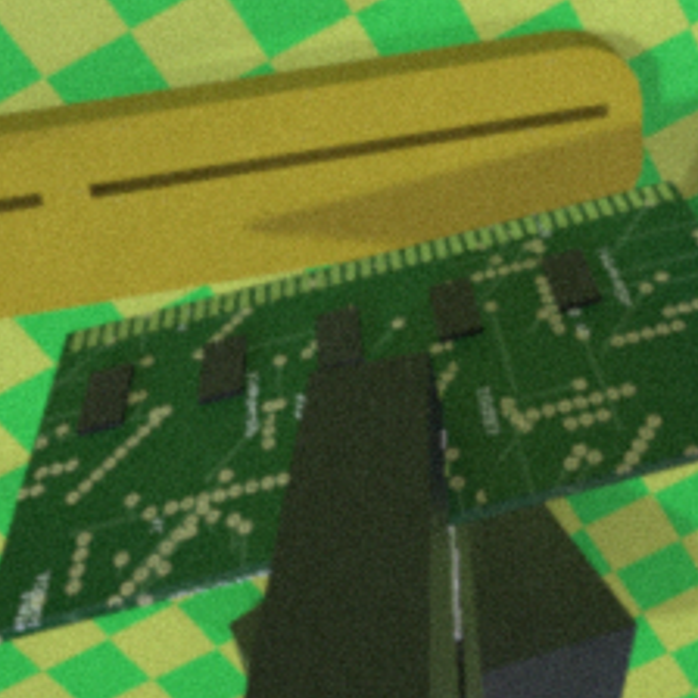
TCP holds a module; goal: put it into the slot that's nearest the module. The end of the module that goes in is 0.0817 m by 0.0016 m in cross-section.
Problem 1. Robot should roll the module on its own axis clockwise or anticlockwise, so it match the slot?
clockwise
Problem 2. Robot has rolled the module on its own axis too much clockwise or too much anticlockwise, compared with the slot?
anticlockwise
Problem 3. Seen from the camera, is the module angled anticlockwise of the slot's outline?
Yes
